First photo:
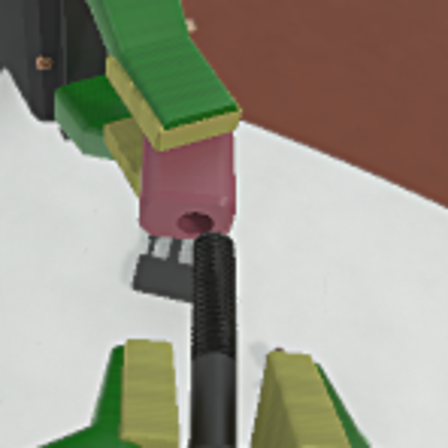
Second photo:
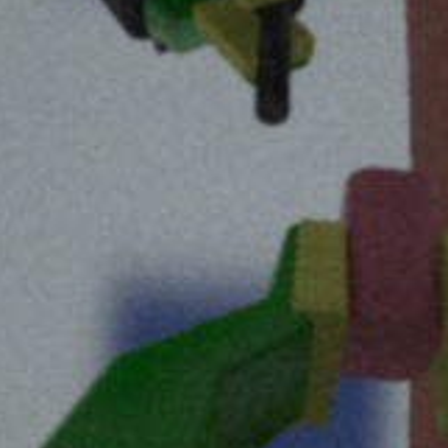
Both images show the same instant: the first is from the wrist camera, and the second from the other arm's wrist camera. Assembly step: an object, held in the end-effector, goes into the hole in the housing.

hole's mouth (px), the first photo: (195, 223)
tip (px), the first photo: (213, 244)
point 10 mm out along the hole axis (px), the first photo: (195, 260)
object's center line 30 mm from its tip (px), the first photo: (213, 388)
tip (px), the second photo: (271, 114)
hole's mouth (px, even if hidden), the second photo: (387, 208)
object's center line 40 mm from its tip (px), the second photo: (276, 5)
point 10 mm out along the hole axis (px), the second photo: (387, 169)
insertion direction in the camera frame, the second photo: [-0.10, 0.82, -0.56]
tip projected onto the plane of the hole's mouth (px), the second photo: (260, 197)
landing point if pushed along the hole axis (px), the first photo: (212, 151)
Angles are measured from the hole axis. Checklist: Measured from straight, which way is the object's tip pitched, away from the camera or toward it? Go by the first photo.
The tip is pitched 4° away from the camera.
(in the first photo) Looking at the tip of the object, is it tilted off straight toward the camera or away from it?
Away
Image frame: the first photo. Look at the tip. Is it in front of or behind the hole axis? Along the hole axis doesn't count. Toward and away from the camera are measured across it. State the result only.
in front
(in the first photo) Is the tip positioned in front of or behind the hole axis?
in front
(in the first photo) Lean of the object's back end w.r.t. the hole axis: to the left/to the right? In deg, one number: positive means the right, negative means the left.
0
